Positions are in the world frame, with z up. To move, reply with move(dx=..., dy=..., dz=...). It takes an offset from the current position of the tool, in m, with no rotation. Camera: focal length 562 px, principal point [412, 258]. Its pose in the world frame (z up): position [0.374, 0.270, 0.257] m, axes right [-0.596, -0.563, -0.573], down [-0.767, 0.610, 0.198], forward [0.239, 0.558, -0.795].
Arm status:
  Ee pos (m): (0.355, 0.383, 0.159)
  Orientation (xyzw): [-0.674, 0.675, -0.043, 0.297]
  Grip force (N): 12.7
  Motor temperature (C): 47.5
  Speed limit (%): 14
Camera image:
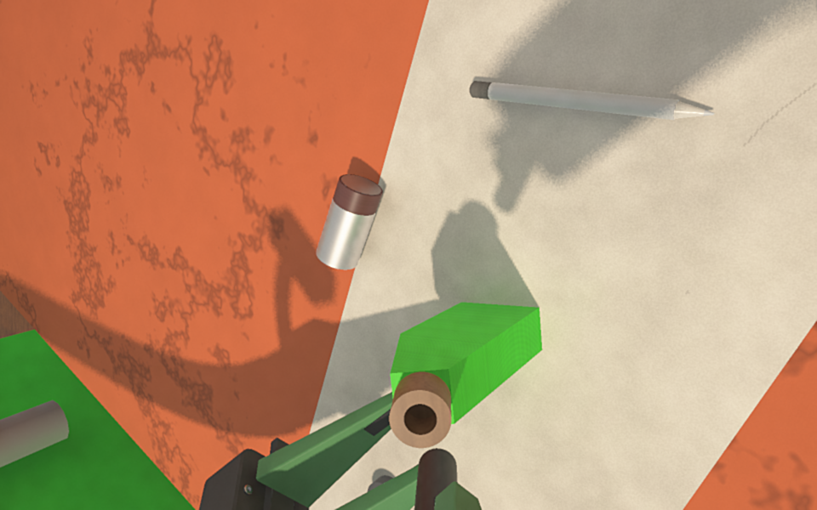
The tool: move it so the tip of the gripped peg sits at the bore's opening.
move(dx=0.014, dy=0.015, dz=-0.021)
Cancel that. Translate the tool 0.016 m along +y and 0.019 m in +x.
move(dx=0.019, dy=0.016, dz=0.000)
